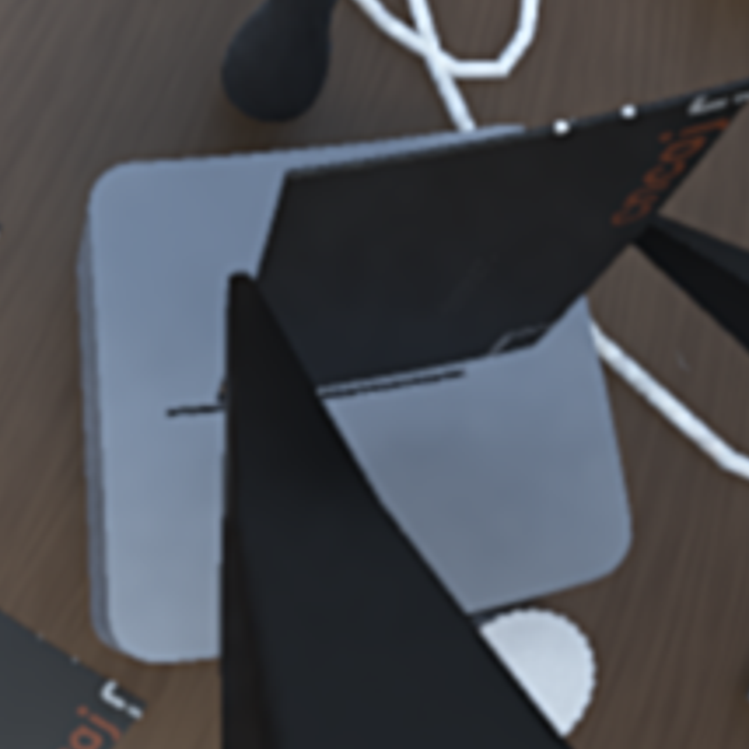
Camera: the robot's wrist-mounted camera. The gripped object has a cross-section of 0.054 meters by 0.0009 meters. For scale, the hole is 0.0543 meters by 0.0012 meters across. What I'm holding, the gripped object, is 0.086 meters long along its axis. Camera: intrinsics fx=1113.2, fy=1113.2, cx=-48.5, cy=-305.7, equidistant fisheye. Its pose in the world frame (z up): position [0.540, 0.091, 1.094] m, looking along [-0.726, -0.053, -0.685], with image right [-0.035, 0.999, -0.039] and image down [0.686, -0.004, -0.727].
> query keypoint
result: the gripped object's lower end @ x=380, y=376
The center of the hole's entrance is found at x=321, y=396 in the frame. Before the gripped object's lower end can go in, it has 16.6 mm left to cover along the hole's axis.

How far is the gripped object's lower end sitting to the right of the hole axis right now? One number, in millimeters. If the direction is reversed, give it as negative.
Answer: 5.5
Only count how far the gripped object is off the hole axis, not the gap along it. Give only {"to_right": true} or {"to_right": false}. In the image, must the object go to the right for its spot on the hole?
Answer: {"to_right": false}
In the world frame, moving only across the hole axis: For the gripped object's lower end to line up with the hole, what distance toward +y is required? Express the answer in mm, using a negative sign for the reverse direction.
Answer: -5.5
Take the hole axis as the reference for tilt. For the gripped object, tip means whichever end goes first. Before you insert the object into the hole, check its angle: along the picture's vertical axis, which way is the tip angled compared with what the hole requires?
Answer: Down
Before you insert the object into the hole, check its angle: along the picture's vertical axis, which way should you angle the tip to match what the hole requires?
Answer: Up
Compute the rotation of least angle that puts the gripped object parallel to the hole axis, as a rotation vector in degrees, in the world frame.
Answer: [-5, 4, 0]
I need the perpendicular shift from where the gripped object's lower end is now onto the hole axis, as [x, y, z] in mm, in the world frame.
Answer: [-0.8, -5.5, 0.0]
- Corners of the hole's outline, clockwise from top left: x=173, y=408, x=458, y=370, x=459, y=376, x=174, y=415
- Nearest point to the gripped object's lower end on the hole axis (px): x=347, y=376
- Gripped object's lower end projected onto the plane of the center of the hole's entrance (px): x=352, y=396
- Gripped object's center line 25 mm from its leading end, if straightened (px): x=430, y=339
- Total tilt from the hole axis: 7°
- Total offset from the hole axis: 5.6 mm
